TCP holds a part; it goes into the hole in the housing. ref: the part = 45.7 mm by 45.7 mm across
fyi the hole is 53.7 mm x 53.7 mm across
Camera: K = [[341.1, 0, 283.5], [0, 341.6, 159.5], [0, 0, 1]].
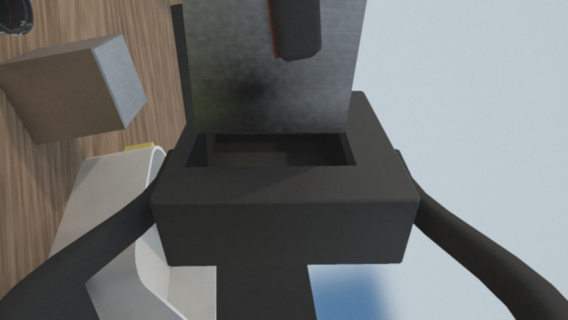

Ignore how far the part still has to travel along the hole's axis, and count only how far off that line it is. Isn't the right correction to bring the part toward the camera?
No

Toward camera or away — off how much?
3 mm toward the camera.

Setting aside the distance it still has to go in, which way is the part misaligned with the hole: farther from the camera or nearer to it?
Nearer

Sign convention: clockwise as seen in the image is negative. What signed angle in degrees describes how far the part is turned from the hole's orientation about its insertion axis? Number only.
4.6

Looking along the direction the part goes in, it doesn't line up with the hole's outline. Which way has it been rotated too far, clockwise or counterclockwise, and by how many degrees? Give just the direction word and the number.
counterclockwise 4.6

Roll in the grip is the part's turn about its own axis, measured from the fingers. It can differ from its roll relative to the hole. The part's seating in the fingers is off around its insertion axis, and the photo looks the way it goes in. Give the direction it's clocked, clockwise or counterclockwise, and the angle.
clockwise, 10.2°

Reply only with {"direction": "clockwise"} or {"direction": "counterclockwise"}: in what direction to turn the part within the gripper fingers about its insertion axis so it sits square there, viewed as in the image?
{"direction": "counterclockwise"}

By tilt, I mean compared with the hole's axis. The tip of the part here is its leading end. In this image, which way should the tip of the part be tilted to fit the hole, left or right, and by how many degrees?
Right, 2.9 degrees

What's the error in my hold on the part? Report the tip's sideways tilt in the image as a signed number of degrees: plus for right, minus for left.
-2.9°
